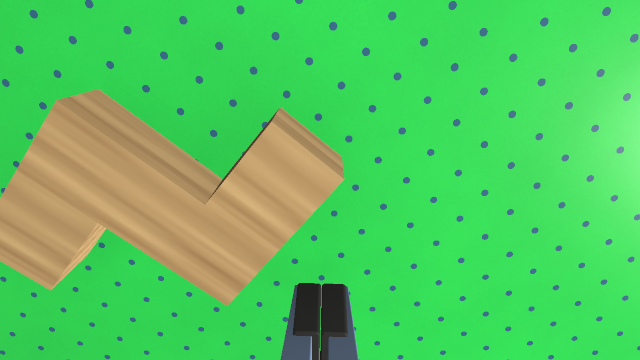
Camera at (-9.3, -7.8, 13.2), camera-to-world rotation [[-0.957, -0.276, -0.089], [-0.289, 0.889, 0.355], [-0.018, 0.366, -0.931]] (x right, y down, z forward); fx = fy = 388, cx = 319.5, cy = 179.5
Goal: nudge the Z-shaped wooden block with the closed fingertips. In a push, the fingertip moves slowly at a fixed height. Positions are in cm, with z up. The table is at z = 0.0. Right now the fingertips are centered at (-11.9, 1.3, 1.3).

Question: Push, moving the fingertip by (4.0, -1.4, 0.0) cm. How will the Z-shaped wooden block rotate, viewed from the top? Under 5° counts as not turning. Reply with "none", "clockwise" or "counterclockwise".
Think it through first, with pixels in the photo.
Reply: The push goes from (321, 301) to (223, 243).
In the photo, it goes mostly left.
The center of mass is at (164, 199). Projected to the push's height, it's at (161, 202).
The push's line passes through the center of mass.
Pushing left, through the center of mass, slides it with almost no turn.
Answer: none

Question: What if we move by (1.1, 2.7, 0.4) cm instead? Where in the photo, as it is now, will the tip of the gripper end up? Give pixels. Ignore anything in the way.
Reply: (272, 355)

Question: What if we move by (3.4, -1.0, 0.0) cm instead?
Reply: (237, 255)
